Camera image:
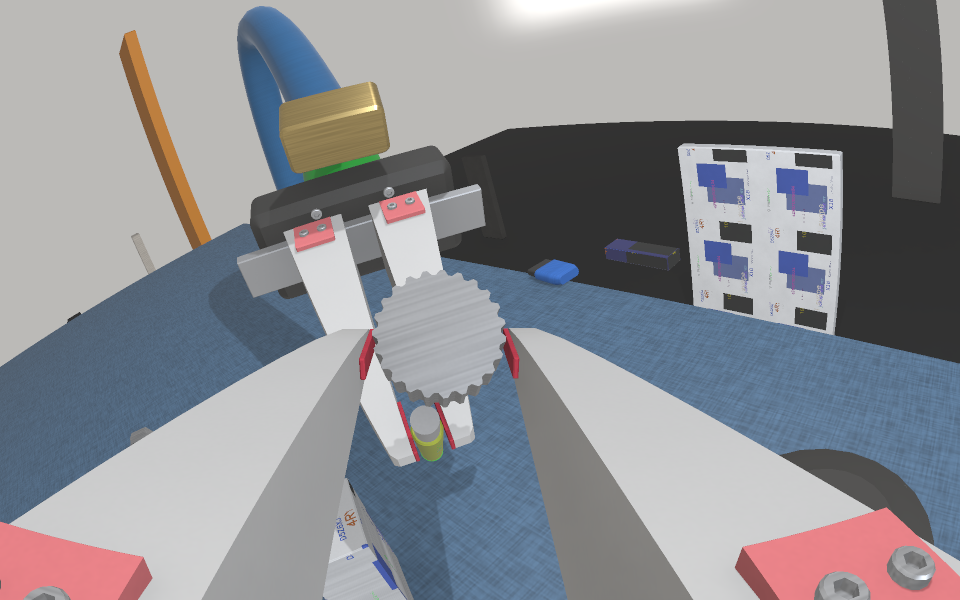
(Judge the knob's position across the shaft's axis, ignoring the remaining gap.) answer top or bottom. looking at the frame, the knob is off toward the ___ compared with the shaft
top
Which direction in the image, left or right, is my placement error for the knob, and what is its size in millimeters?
Right, 3.4 mm
